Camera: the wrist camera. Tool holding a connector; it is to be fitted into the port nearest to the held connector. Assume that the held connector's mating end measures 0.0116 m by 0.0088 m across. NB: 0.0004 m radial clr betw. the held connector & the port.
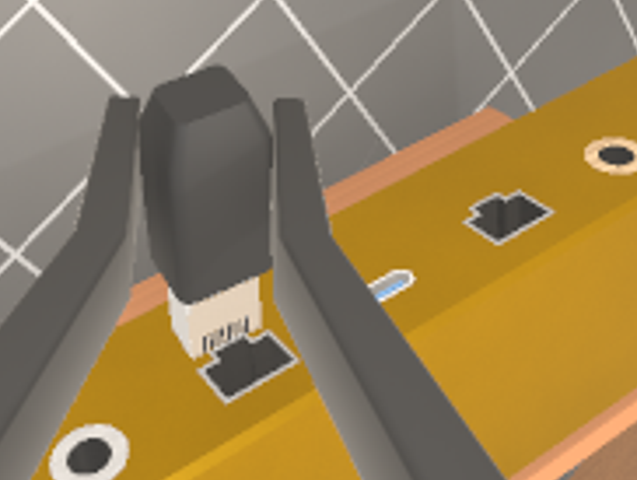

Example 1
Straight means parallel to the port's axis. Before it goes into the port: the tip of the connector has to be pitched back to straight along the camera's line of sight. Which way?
Toward the lens
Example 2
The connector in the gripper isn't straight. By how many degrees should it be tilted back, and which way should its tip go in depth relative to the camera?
10°, tip toward the camera
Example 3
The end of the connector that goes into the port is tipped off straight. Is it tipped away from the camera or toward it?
away
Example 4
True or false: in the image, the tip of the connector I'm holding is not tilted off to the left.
False
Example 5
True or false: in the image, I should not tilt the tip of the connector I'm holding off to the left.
True
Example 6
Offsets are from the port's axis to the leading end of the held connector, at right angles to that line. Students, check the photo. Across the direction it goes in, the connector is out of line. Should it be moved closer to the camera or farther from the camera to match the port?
Farther
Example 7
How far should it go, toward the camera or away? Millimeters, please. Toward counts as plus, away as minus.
-2 mm
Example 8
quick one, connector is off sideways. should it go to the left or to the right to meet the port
to the right
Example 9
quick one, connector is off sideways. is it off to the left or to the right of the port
to the left
